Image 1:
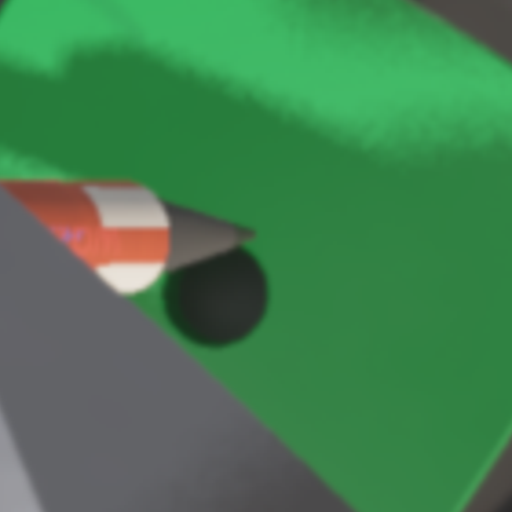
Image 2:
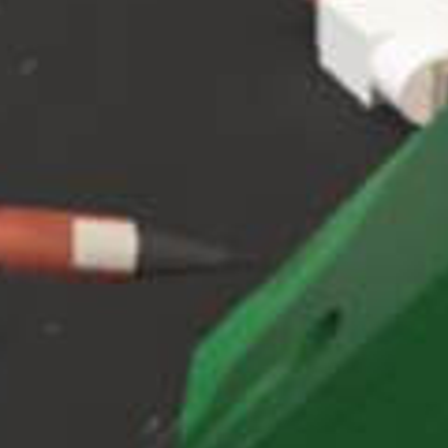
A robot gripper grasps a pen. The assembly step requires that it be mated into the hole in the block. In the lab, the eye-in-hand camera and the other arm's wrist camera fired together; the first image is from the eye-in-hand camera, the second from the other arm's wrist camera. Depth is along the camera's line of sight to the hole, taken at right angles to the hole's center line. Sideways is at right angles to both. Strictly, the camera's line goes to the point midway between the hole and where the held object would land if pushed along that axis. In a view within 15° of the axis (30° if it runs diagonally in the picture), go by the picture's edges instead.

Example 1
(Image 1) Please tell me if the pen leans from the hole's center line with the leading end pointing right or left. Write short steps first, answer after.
Leading end at (252, 234)
20 mm back along its center line: (113, 236)
If it were straight, that would be at (246, 222)
The difference has a component of 136.2 px left
At about 12.88 px/mm, that's 136.2 / 12.88 = 10.6 mm
Its rear end leans asin(10.6 / 20) = 32° that way, so its leading end points right
Final answer: Right
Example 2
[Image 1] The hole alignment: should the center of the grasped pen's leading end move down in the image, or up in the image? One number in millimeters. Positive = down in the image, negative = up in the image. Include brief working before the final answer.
Leading end at (252, 234), hole at (214, 291)
Gap along the axis ≈ 11.9 mm
Pushed straight in, it lands at (255, 240)
Its miss has a component of 52.1 px up in the image
Scale that way ≈ 10.72 px/mm
Offset = 52.1 / 10.72 = 4.9 mm
Final answer: 4.9
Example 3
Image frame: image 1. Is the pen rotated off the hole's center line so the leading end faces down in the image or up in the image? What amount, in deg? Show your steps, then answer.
Leading end at (252, 234)
20 mm back along its center line: (113, 236)
If it were straight, that would be at (246, 222)
The difference has a component of 13.3 px down in the image
At about 13.1 px/mm, that's 13.3 / 13.1 = 1.0 mm
Its rear end leans asin(1.0 / 20) = 3° that way, so its leading end points up in the image
Final answer: 3° up
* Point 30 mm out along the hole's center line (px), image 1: (196, 286)
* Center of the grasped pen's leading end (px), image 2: (255, 262)
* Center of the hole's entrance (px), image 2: (314, 339)
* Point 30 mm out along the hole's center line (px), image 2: (144, 205)
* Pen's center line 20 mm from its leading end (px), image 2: (115, 250)
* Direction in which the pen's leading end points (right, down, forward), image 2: [0.95, 0.02, 0.31]
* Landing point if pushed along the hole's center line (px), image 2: (319, 313)
